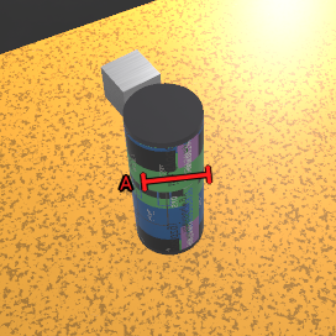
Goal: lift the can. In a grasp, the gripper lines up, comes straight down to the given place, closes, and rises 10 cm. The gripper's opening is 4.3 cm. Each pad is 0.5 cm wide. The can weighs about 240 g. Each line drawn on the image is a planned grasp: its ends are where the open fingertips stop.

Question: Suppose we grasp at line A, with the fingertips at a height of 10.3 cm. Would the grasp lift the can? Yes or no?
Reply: No
